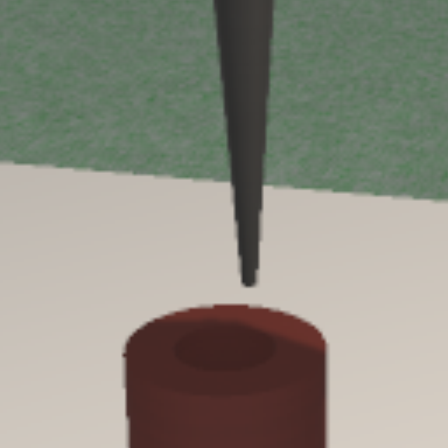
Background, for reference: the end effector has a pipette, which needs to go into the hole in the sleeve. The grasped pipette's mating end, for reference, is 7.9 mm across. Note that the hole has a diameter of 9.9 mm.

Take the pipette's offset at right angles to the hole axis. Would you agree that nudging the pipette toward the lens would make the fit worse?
No
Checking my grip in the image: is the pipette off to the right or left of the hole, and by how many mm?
Right, 2.5 mm
